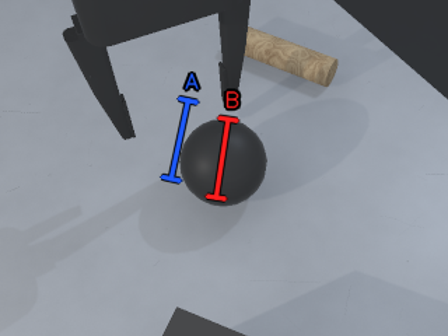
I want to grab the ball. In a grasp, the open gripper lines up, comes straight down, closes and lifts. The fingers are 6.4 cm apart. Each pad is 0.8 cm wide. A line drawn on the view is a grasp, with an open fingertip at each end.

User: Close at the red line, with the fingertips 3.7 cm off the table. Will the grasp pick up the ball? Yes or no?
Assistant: Yes
